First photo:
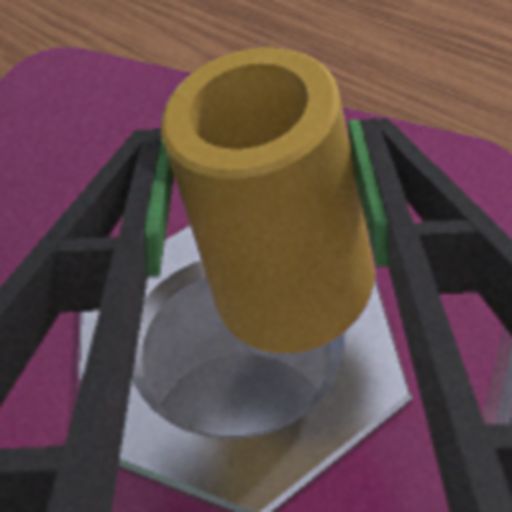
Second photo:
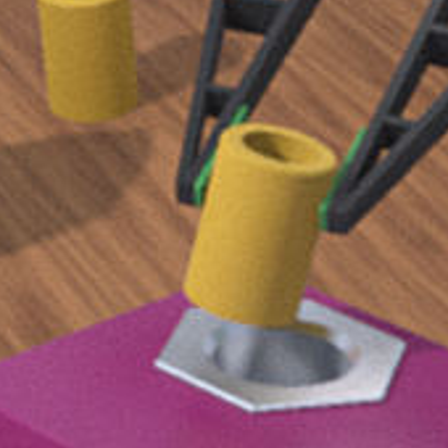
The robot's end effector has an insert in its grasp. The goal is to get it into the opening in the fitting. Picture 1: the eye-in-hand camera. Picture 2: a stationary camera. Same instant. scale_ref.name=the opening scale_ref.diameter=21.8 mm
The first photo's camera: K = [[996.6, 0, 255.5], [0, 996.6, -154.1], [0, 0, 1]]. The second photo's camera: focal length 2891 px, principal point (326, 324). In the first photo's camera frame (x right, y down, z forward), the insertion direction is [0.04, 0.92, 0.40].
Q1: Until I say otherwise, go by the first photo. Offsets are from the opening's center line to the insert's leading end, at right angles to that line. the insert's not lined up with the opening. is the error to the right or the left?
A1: to the right

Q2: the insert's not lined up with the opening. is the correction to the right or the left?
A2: to the left

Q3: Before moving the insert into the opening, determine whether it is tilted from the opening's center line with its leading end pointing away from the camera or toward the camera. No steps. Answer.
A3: Away

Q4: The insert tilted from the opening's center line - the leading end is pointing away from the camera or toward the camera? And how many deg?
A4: Away, 4°

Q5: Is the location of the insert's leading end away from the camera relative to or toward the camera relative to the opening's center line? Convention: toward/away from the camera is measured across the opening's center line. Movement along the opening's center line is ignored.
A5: Away

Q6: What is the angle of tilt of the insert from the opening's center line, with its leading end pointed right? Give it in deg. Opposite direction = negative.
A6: 9
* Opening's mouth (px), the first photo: (235, 337)
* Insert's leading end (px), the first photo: (293, 278)
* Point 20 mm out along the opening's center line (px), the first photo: (226, 201)
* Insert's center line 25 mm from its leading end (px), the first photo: (250, 111)
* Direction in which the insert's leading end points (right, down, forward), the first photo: [0.19, 0.87, 0.46]
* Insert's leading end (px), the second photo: (241, 299)
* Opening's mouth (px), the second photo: (281, 351)
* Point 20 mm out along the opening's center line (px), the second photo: (290, 234)
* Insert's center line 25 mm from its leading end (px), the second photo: (278, 153)
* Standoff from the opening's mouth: 8 mm
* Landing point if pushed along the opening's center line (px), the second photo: (238, 344)
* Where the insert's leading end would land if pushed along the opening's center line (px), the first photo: (295, 328)
